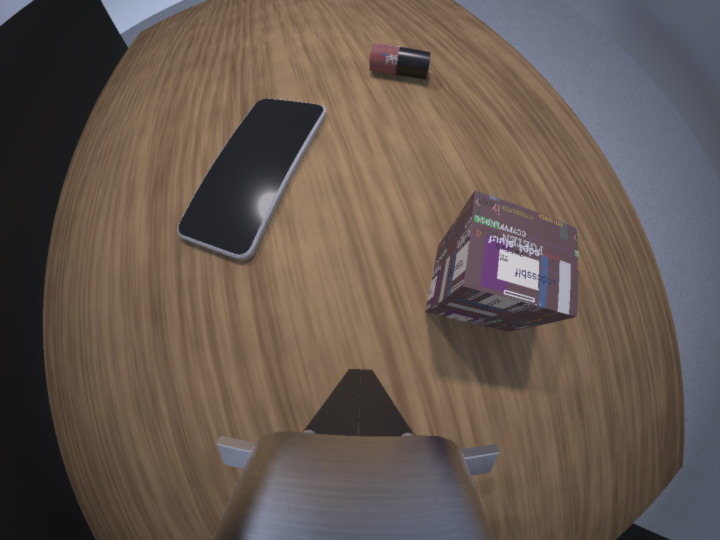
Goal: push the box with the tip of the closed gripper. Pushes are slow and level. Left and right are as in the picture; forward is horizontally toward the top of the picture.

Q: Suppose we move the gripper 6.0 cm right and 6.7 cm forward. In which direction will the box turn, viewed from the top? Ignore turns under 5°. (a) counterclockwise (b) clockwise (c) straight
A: b

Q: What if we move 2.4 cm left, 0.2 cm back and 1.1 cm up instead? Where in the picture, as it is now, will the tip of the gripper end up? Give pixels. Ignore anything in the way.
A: (319, 376)

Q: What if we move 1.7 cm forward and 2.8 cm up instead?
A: (360, 346)

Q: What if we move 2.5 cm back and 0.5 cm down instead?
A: (360, 411)
